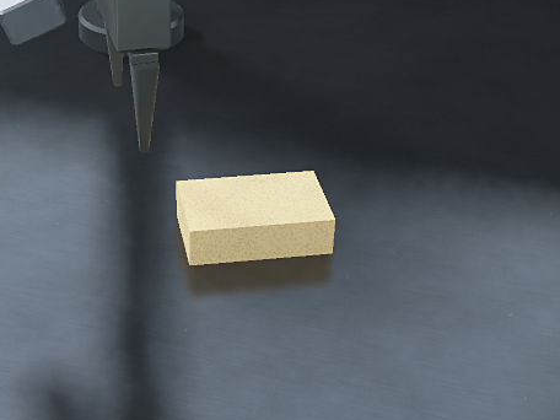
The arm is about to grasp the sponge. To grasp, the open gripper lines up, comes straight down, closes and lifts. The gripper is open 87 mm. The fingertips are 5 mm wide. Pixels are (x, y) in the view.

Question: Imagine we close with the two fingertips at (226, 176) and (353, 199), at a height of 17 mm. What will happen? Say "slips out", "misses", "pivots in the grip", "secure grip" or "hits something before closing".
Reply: slips out
